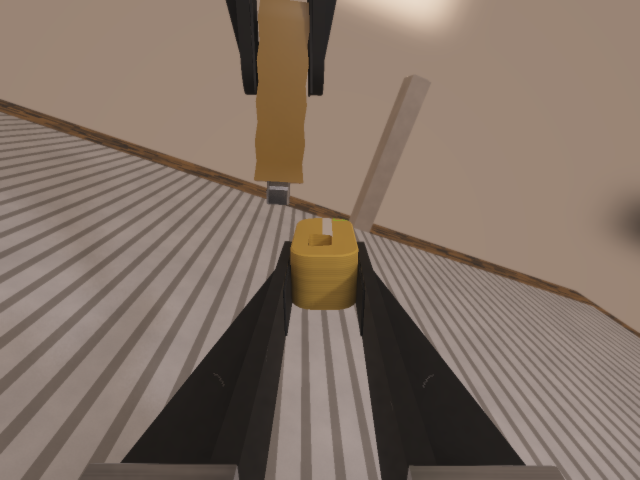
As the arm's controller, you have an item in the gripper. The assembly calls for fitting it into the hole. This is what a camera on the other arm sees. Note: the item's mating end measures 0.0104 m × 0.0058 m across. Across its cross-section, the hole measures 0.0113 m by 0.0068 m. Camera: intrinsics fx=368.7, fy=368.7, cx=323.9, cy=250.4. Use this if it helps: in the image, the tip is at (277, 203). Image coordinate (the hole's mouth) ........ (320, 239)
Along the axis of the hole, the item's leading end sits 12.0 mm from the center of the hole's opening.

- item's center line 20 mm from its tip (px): (280, 125)
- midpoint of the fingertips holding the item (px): (284, 94)
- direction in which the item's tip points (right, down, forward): [-0.06, 0.99, 0.16]
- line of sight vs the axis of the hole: 71.7°
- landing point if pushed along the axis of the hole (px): (279, 246)
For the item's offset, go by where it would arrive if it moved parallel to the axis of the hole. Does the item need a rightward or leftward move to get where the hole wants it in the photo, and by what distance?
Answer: Rightward, 11.5 mm
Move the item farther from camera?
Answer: Yes
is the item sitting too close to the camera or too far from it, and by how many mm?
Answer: too close to the camera, 5.5 mm
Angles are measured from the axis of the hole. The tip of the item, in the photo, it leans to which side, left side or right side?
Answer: left
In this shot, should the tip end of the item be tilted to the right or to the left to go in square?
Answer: It should be tilted to the right.
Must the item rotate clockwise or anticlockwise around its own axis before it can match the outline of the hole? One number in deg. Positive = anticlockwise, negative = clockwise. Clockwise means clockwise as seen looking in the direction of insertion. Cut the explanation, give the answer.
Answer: -7.0
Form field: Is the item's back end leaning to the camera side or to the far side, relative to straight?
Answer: The back end leans 10.6° to the far side.
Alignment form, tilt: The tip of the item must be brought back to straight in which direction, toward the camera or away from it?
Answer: The tip must be brought back 10.6° away from the camera.
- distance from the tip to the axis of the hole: 1.28 cm
